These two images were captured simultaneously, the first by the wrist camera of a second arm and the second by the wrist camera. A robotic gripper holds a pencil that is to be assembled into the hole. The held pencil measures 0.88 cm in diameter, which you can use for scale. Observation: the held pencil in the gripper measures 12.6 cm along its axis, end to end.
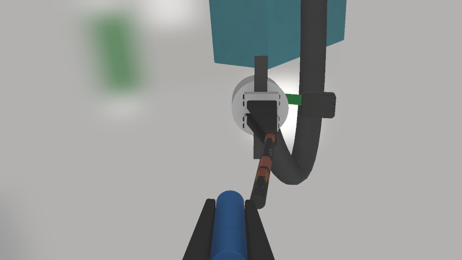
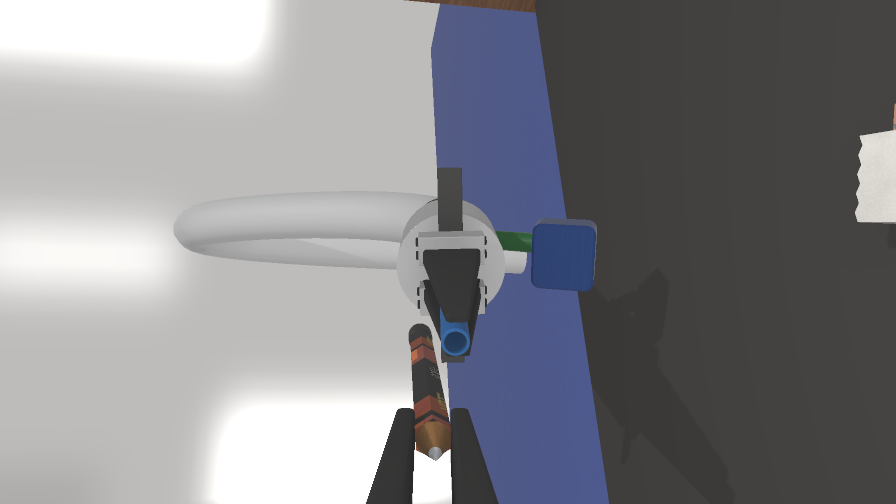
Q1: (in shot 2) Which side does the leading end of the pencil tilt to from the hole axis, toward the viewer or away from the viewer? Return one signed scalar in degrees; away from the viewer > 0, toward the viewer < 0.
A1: 9.5

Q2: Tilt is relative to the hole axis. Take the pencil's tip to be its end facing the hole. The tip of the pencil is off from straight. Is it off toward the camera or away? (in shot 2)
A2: away

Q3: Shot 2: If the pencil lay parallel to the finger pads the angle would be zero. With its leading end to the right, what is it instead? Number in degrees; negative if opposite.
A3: -2.6

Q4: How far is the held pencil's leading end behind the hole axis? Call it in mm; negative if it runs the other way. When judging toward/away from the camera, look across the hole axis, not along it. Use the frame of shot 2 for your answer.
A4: -14.7

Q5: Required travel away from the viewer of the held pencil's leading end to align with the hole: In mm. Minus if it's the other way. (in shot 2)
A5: 14.7
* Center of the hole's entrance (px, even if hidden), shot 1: (230, 202)
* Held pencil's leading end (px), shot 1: (257, 203)
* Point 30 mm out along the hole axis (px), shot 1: (230, 176)
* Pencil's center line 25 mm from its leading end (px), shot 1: (261, 182)
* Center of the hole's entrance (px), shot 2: (455, 342)
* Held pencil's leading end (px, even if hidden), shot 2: (419, 334)
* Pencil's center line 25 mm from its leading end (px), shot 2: (421, 348)
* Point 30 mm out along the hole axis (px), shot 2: (458, 371)
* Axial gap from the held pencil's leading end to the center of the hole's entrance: 28.1 mm
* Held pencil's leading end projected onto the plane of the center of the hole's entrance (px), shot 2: (421, 310)
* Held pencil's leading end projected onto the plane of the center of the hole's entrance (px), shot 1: (261, 231)
